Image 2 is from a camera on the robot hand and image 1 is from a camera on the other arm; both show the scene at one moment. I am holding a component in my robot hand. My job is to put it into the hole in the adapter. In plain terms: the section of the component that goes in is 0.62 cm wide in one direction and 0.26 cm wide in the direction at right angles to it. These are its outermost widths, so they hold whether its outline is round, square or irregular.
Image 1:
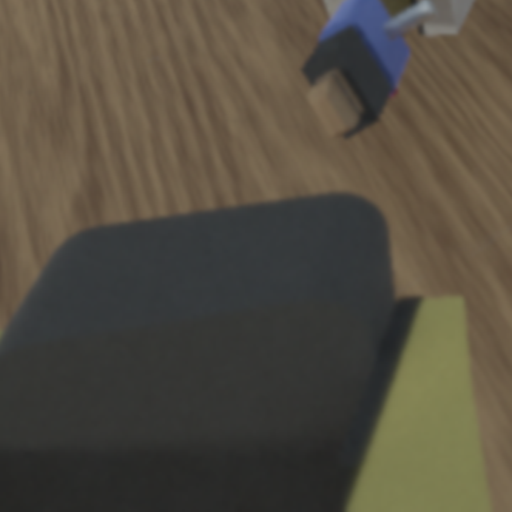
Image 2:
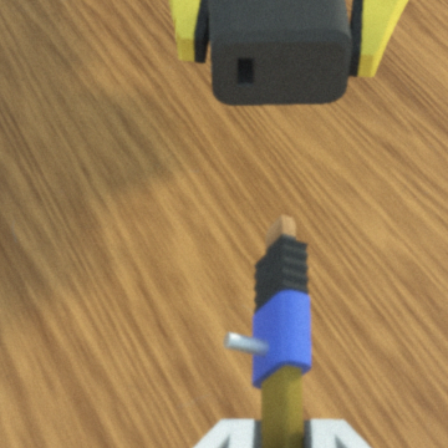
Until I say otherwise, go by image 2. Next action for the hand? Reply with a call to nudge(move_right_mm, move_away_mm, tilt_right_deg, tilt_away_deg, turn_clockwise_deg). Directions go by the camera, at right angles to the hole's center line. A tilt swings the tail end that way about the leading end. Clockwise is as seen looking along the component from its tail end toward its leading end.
nudge(-4.0, -2.8, 4, -5, -26)

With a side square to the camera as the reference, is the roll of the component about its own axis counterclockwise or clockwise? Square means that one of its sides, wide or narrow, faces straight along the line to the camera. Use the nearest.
clockwise
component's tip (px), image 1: (328, 116)
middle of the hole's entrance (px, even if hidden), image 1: (317, 276)
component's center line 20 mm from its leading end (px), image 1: (361, 55)
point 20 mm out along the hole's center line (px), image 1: (347, 158)
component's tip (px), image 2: (280, 222)
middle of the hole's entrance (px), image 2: (245, 72)
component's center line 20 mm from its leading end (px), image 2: (280, 324)
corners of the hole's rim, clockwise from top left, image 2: (237, 59), (253, 58), (253, 84), (237, 85)
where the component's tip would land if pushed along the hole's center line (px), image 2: (267, 81)
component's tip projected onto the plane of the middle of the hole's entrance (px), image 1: (269, 309)

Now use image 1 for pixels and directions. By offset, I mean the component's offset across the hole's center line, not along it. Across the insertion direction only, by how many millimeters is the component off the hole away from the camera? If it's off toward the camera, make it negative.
+3.8 mm

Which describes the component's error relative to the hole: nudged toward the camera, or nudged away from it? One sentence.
It's nudged away from the camera.
